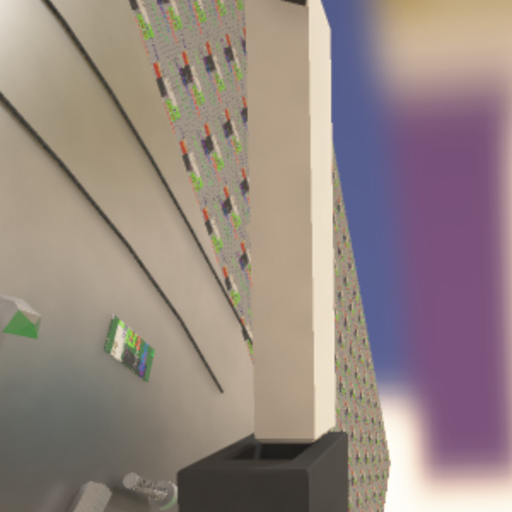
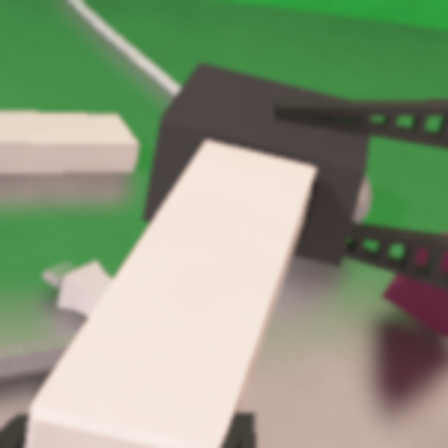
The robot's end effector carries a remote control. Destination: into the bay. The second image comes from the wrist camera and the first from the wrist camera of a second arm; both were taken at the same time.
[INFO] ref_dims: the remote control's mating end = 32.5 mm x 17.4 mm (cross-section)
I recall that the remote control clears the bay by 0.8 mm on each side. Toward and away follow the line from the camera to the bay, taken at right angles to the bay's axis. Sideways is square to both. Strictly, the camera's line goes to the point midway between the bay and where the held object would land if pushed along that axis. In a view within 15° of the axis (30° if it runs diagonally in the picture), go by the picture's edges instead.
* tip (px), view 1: [298, 435]
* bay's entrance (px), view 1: [275, 447]
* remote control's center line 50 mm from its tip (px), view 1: [296, 276]
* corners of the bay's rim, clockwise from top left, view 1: [224, 459], [262, 438], [316, 438], [290, 459]
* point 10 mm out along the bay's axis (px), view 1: [274, 416]
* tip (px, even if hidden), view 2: [256, 179]
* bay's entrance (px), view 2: [253, 196]
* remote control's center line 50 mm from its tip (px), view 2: [220, 254]
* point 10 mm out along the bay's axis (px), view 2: [248, 210]
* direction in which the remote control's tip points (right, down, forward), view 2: [0.03, -0.38, 0.93]
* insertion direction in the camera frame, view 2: [-0.01, -0.38, 0.92]
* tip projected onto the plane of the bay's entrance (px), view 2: [258, 174]
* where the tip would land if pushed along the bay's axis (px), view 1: [299, 447]
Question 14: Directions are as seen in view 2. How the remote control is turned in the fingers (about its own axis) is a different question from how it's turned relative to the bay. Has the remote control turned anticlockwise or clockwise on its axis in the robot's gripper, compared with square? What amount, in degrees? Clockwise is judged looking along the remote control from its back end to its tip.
clockwise, 15°
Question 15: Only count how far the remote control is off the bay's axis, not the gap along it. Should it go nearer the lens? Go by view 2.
No
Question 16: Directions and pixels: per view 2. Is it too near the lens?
Yes
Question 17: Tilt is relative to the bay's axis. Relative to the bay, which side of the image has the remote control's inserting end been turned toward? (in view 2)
Right
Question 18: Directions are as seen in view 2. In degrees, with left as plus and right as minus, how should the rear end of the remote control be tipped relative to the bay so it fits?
-2°
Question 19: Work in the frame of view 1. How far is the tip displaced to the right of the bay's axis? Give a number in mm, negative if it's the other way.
+7.3
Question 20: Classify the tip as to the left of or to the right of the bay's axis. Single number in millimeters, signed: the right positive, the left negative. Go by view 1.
+7.3
